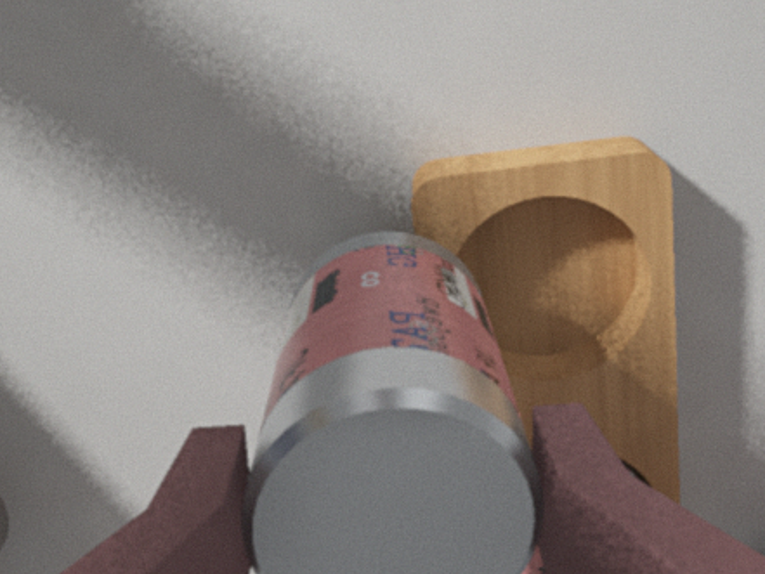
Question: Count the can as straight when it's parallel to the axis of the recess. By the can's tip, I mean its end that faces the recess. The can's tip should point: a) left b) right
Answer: b

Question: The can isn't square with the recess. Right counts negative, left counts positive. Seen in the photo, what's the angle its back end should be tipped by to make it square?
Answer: 4°

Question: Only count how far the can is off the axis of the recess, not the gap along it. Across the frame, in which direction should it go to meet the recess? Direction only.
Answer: right

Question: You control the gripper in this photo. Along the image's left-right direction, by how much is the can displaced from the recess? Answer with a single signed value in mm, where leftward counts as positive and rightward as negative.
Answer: +39.7 mm
